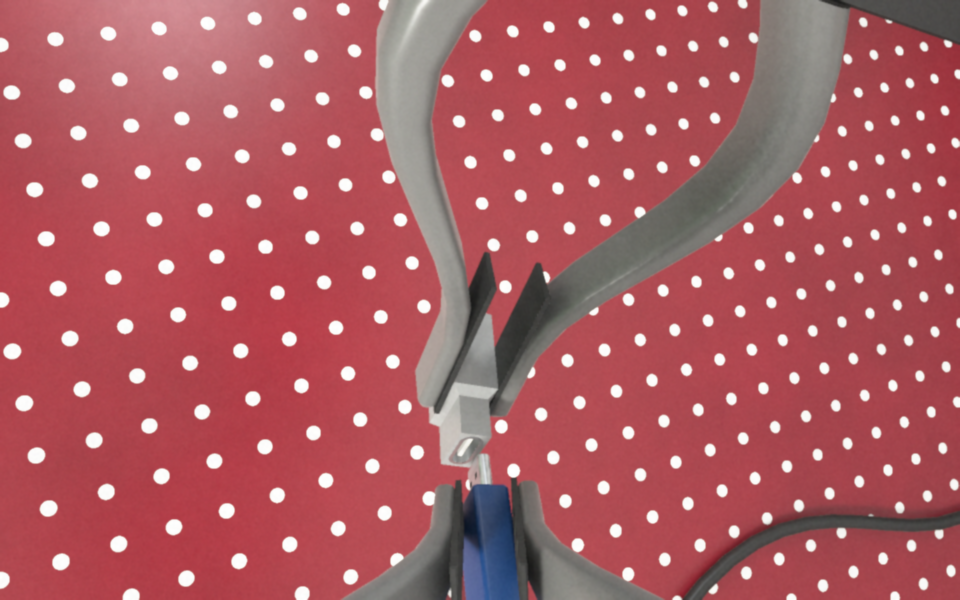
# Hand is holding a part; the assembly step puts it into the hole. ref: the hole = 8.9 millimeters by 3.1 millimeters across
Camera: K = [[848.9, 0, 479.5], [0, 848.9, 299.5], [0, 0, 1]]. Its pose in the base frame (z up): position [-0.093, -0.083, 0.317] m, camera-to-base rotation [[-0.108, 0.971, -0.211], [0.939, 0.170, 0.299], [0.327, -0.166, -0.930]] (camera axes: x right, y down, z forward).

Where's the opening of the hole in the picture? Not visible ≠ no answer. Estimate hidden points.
(465, 450)

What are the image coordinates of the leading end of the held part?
(478, 463)

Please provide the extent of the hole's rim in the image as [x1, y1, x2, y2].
[452, 438, 479, 462]

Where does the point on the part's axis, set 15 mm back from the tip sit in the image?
(487, 541)

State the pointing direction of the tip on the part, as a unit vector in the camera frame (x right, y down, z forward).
[-0.11, -0.78, 0.62]

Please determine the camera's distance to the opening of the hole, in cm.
15.8 cm

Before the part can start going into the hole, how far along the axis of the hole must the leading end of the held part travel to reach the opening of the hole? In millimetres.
1.9 mm

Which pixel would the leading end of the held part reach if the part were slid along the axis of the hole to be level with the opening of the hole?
(477, 454)

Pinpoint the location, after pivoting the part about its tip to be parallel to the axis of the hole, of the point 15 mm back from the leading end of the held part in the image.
(483, 541)

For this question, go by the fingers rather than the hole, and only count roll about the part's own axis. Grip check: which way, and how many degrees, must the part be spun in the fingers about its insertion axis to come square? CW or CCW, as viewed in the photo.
CCW 17°

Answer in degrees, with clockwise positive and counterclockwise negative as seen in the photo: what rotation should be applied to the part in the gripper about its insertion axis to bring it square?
-17°

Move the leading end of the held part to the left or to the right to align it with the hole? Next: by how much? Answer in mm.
2.1 mm left

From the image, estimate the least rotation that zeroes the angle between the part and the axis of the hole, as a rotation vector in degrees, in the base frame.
[1, 0, -2]

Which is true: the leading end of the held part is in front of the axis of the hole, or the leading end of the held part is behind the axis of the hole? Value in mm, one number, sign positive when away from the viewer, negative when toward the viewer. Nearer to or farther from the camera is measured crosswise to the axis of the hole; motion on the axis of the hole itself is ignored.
+1.8

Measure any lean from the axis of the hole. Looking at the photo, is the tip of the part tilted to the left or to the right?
To the left.

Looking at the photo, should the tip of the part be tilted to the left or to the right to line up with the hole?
To the right.

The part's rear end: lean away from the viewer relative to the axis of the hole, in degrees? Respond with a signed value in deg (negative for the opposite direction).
+1

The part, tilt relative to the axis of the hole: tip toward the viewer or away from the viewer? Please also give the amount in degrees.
1° toward

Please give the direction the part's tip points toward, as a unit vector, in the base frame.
[-0.88, -0.05, -0.48]

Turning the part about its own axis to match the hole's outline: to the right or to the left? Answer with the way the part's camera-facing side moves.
Right

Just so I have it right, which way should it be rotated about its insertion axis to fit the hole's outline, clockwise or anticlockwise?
Clockwise

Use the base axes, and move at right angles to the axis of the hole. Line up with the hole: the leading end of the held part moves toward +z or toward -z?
+z

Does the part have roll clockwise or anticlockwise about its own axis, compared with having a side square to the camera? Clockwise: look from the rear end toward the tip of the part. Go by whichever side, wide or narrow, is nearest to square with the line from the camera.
Clockwise

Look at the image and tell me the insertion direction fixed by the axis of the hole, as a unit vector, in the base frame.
[-0.87, 0.00, -0.48]
